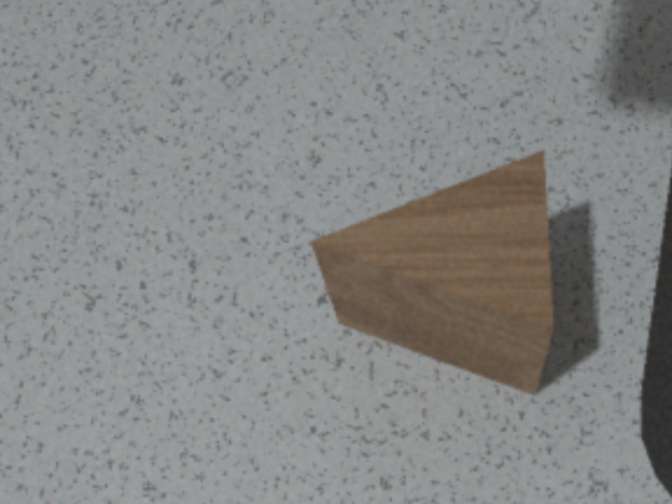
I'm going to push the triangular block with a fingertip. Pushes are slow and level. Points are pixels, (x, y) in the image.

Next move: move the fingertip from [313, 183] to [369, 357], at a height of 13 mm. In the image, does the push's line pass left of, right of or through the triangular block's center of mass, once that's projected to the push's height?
Left of it

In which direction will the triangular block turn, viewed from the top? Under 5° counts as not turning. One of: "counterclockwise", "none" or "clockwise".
counterclockwise
